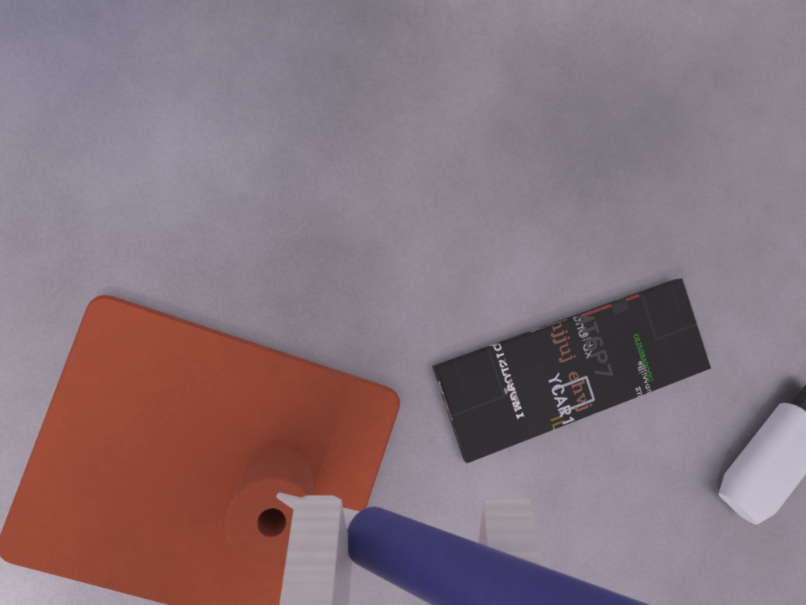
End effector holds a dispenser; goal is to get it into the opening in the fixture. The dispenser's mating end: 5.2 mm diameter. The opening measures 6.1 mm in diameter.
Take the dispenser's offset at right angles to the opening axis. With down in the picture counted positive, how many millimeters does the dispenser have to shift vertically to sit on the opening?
13 mm
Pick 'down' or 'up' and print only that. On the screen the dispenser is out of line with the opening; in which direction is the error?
up
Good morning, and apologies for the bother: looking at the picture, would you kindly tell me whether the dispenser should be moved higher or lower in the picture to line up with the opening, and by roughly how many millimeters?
Lower, by 13 mm
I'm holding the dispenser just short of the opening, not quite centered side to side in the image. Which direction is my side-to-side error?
Rightward.
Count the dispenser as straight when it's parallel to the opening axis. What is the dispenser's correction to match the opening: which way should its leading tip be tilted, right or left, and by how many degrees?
Right, 23 degrees
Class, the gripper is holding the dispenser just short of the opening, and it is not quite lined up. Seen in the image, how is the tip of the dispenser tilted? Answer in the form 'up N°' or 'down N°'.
down 4°
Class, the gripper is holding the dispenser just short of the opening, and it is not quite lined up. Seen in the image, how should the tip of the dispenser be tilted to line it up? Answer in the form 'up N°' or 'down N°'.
up 4°
